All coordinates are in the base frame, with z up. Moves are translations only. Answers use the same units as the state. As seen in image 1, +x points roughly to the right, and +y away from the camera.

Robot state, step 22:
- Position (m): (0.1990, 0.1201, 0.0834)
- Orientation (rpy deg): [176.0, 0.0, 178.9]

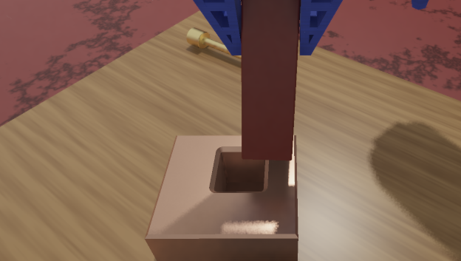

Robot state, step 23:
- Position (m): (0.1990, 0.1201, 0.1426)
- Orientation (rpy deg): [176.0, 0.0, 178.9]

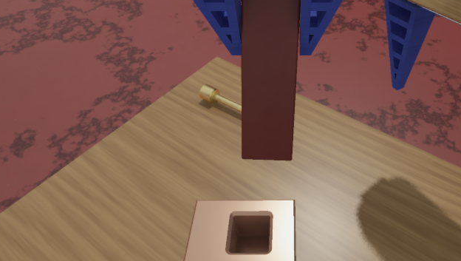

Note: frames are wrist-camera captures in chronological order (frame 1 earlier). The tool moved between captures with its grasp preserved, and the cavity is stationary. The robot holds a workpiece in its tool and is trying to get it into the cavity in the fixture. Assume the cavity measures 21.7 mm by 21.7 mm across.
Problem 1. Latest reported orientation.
[176.0, 0.0, 178.9]
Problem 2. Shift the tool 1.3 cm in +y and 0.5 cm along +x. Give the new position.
(0.2040, 0.1331, 0.1426)
